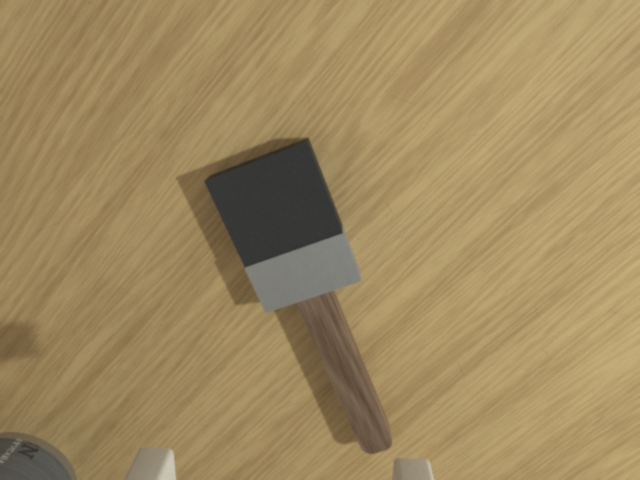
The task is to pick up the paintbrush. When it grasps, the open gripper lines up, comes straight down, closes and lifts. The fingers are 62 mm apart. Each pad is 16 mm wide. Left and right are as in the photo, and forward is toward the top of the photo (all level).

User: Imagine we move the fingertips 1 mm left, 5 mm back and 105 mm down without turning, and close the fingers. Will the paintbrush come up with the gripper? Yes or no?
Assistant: No

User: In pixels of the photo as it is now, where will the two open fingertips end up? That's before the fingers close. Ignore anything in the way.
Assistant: [238, 311] and [365, 316]

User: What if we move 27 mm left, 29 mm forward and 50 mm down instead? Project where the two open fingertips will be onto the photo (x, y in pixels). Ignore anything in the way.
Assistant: [133, 298] and [304, 305]

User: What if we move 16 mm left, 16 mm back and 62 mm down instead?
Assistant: [185, 382] and [334, 388]

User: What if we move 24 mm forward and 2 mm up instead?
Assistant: [164, 404] and [397, 414]

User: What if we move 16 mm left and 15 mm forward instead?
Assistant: [113, 426] and [336, 435]

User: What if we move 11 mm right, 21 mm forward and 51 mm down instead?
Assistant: [240, 318] and [408, 324]

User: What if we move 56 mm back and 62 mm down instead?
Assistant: [229, 459] and [370, 465]
